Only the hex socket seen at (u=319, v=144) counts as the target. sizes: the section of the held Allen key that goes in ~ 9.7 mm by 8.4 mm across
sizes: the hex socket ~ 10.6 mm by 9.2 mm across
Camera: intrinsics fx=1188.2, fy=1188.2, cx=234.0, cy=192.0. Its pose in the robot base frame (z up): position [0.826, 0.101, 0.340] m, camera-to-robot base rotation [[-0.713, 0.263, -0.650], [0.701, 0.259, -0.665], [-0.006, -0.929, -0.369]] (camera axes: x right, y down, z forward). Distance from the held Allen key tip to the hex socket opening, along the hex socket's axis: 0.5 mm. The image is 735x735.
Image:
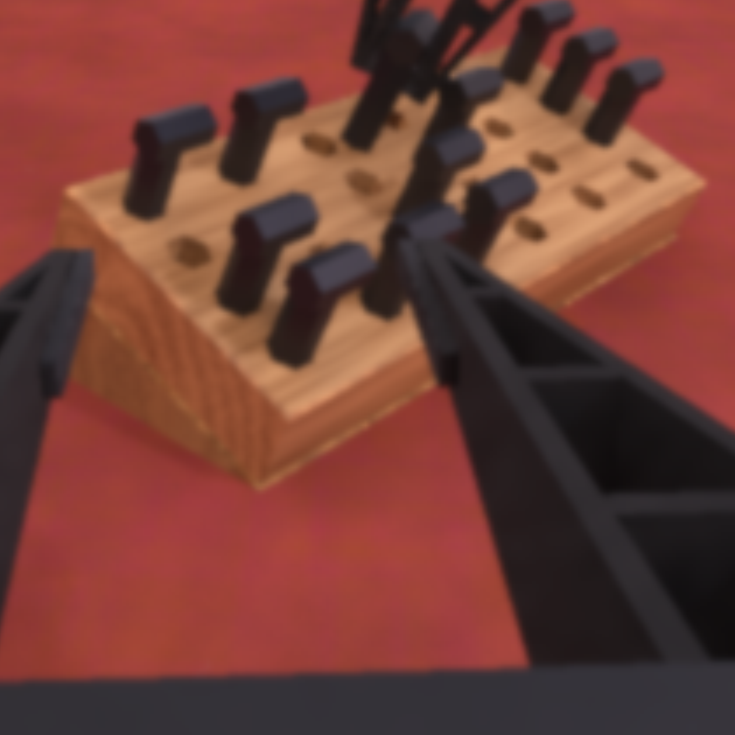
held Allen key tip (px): (356, 142)
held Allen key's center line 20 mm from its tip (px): (389, 78)
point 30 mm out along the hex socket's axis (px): (358, 43)
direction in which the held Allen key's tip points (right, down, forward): [-0.35, 0.75, 0.56]
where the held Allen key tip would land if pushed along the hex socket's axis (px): (355, 144)
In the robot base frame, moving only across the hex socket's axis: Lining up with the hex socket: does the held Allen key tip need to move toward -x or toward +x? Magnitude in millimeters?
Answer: +x, 9.6 mm
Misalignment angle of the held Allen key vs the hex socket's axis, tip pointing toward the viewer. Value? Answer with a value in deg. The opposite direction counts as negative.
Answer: 3
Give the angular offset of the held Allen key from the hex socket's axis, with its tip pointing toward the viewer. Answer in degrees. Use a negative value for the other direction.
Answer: 3
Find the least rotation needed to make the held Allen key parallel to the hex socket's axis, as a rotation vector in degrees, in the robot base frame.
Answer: [2, 4, -2]
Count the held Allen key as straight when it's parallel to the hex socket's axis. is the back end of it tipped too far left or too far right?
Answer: right
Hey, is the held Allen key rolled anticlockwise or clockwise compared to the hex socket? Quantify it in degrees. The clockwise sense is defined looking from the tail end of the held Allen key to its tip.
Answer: Can't tell exactly from this view: probably between 6° anticlockwise and 44° anticlockwise. A closer look or another angle would help.
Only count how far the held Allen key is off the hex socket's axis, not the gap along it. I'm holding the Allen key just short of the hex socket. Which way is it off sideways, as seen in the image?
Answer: Right.
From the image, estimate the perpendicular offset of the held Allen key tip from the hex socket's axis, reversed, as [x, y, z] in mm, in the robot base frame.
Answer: [9.6, -3.7, 1.5]
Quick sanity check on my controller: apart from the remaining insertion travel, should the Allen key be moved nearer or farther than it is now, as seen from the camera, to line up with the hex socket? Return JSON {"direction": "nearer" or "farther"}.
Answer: {"direction": "nearer"}
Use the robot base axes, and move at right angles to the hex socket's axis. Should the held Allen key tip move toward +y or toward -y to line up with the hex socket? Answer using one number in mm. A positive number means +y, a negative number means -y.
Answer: -3.7
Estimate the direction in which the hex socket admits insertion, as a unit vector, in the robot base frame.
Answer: [0.00, -0.39, -0.92]
